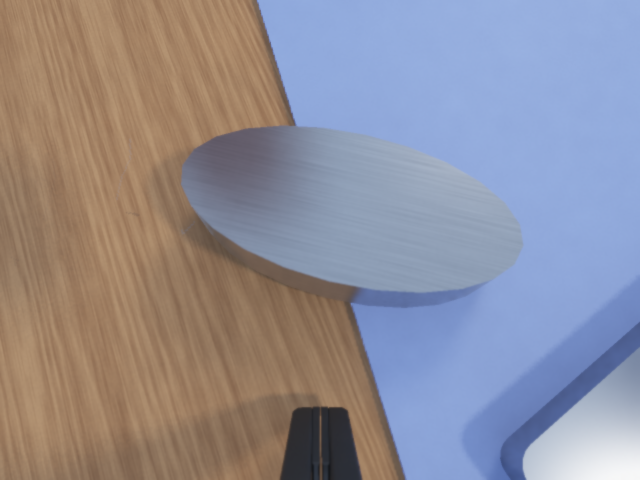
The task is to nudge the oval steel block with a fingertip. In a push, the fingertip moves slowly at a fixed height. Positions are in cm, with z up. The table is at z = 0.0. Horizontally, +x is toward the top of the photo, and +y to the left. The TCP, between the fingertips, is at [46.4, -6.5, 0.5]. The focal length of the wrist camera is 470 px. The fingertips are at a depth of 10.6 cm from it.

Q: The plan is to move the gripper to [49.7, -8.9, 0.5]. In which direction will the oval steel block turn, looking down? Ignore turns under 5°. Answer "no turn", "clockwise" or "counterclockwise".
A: counterclockwise
